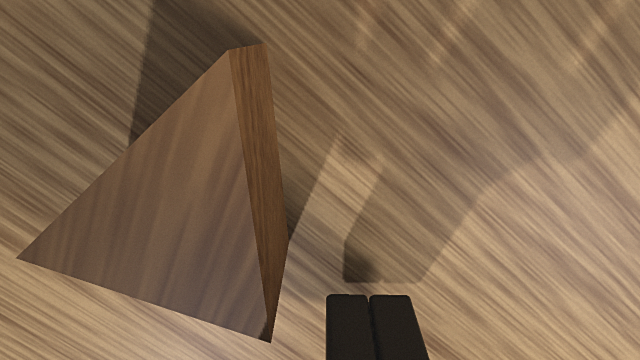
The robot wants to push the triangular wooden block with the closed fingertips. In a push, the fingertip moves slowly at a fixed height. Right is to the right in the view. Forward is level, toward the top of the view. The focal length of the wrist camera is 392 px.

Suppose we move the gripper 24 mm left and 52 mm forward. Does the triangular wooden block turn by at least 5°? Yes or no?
Yes

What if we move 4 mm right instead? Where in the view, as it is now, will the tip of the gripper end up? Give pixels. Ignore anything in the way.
[382, 315]

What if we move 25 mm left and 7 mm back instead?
[264, 339]
